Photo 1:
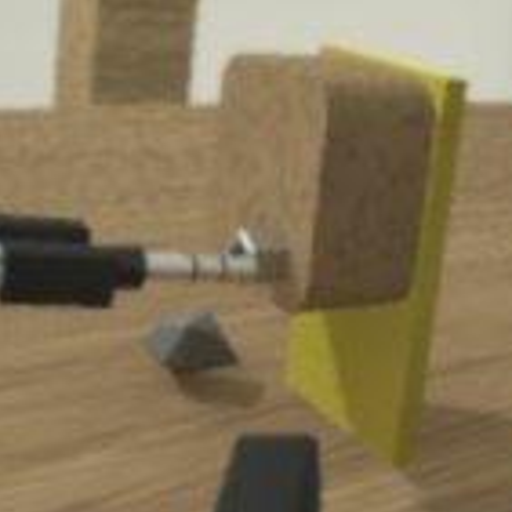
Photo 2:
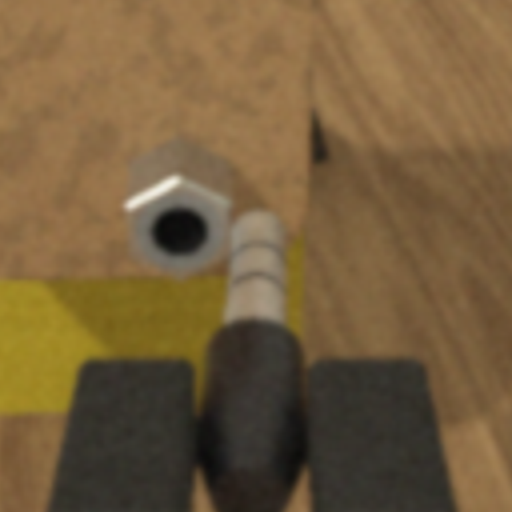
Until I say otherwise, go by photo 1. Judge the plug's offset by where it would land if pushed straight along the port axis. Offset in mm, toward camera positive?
8.9 mm

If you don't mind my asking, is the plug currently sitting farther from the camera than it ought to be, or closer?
closer

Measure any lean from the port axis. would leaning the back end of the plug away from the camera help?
no

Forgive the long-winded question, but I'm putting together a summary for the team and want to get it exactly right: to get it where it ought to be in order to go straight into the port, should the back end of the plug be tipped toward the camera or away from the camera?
Toward

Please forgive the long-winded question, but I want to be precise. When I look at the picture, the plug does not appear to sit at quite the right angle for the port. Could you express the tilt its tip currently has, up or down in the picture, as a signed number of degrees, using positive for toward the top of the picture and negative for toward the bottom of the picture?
-5°

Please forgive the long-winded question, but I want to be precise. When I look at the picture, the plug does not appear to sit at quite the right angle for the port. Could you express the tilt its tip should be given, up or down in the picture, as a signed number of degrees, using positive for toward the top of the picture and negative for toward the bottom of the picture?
+5°

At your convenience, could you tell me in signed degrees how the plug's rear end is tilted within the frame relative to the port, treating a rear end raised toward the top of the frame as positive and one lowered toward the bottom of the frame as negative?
+5°

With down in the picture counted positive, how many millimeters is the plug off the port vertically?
3.2 mm

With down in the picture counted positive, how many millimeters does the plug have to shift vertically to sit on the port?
-3.2 mm
